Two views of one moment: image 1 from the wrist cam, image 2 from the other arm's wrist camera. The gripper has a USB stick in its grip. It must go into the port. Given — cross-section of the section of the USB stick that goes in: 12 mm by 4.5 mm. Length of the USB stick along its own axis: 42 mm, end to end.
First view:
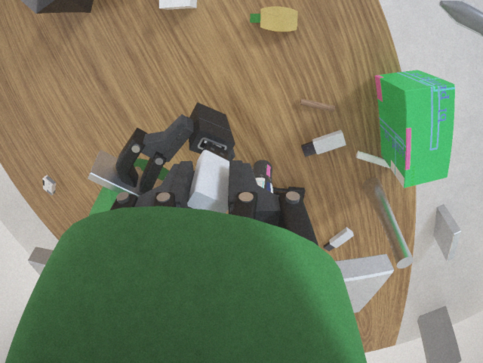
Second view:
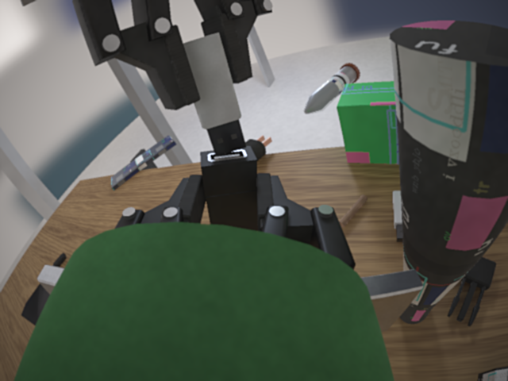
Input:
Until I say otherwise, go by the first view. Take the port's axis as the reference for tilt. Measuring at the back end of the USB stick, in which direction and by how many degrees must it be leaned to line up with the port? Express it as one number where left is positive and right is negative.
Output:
-9°

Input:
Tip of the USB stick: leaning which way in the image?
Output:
Right

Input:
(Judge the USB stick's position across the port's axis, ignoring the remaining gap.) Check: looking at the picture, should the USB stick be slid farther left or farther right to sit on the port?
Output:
Farther left

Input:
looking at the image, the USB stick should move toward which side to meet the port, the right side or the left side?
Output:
the left side

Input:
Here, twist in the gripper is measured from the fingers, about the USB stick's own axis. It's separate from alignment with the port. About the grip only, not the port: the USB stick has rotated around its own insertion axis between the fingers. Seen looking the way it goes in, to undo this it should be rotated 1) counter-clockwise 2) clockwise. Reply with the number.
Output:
1

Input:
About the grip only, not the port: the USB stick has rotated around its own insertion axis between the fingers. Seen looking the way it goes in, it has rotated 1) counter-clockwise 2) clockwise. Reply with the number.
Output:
2

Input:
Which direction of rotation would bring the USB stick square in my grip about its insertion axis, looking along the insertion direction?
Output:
Counterclockwise

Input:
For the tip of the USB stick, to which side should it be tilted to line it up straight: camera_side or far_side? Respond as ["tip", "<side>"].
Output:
["tip", "camera_side"]

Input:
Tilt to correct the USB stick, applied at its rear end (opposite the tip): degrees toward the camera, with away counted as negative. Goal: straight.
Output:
-7°

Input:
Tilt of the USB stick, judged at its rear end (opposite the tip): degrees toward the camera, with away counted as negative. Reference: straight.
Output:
7°
